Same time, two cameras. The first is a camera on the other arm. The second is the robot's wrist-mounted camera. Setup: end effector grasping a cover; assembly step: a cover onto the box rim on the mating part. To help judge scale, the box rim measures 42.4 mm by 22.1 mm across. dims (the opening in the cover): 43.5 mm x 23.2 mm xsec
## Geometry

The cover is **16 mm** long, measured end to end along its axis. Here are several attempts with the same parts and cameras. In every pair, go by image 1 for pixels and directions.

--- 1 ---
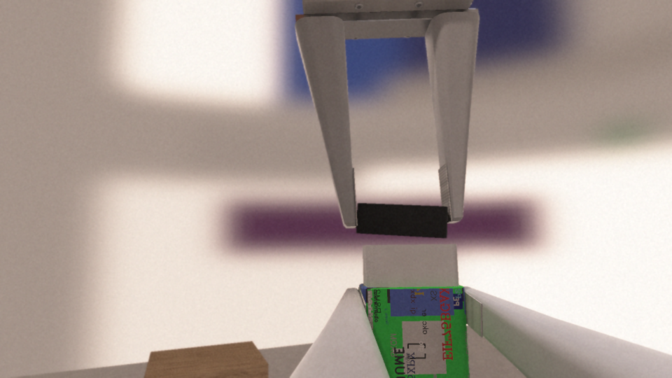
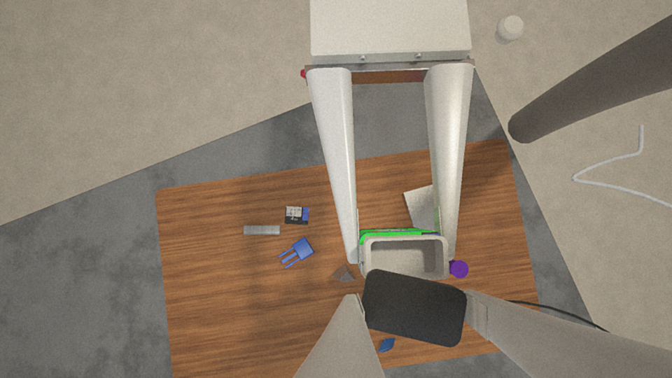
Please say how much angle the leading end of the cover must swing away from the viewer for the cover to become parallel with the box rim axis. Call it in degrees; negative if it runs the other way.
-2.8

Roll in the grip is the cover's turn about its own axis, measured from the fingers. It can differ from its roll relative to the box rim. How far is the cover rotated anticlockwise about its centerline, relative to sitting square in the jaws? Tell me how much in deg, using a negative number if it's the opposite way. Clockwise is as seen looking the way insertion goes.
-13.9

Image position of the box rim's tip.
[407, 244]

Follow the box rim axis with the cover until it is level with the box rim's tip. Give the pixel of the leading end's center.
[401, 245]

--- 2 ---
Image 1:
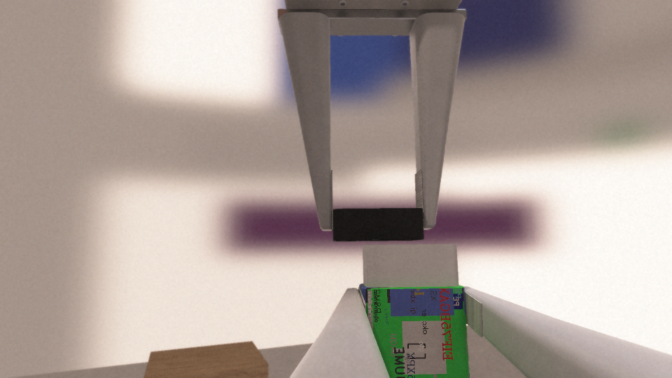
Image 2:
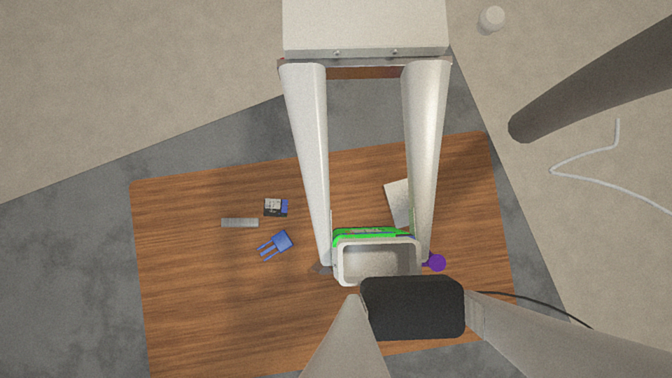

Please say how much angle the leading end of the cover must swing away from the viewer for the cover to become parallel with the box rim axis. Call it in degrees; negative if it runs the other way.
0.0

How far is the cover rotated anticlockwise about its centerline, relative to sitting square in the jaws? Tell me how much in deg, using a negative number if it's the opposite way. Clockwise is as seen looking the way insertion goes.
0.0

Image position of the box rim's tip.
[407, 244]

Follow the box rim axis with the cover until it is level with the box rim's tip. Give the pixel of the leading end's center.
[376, 245]

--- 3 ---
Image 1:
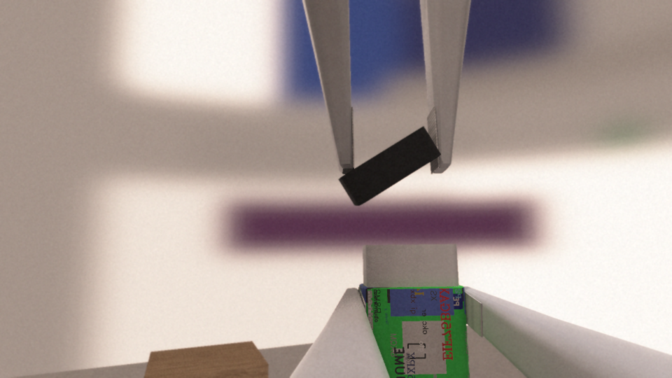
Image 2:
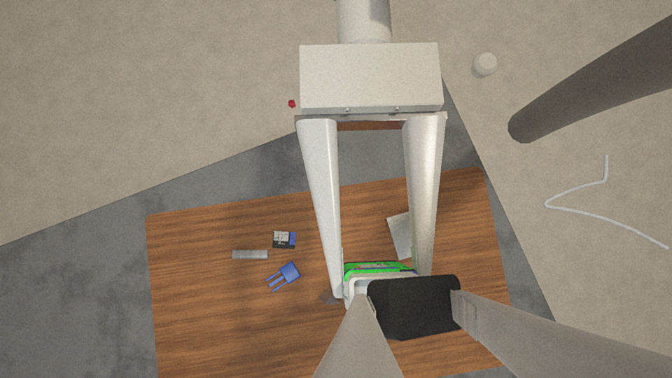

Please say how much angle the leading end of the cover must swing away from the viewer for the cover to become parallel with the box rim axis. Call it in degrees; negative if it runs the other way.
-14.6

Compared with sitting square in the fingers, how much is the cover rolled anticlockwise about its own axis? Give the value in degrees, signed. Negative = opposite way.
2.3

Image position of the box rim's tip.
[407, 244]

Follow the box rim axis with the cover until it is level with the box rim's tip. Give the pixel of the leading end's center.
[398, 244]
